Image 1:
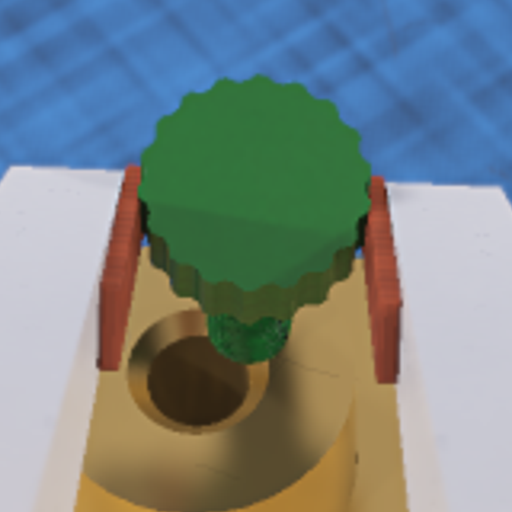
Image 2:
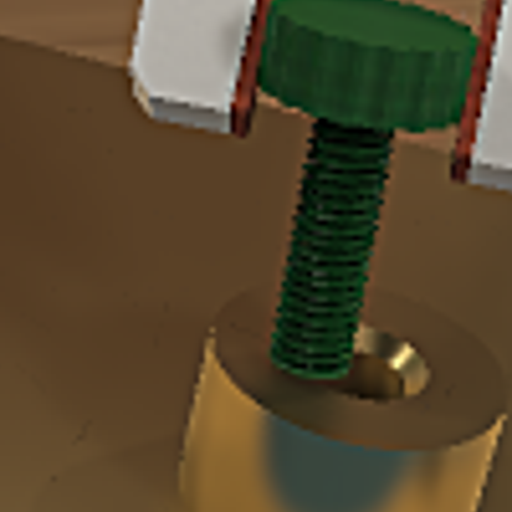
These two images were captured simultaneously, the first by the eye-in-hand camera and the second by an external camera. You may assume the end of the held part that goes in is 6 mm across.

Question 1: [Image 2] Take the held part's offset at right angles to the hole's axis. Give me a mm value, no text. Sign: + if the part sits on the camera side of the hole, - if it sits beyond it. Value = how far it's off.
3
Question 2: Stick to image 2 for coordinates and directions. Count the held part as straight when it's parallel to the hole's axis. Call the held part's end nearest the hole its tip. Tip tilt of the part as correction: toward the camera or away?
As correction, the tip should be tilted 10° away from the camera.
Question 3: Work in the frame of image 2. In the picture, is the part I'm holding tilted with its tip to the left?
No
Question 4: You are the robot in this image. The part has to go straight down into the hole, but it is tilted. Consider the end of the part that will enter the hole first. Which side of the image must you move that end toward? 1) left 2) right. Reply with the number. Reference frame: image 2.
1
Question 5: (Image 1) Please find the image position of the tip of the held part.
(249, 325)
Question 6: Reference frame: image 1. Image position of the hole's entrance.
(197, 370)
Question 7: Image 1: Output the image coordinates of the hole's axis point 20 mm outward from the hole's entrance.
(179, 211)
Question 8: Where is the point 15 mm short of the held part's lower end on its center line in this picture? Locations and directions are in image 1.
(252, 244)
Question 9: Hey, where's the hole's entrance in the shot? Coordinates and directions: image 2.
(360, 361)
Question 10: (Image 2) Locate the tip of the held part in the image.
(308, 363)
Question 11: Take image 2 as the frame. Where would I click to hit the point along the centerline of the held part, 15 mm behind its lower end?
(347, 163)
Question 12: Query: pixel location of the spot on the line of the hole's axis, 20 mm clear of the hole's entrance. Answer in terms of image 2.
(425, 117)
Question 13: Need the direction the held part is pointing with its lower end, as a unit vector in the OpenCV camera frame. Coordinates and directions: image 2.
[-0.17, 0.94, 0.29]
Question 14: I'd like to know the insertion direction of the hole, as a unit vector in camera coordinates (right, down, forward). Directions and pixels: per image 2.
[-0.20, 0.86, 0.46]
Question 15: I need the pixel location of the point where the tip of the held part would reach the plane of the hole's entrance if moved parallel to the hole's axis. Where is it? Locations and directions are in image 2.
(306, 371)
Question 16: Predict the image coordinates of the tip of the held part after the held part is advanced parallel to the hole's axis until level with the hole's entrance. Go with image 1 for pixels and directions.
(249, 330)
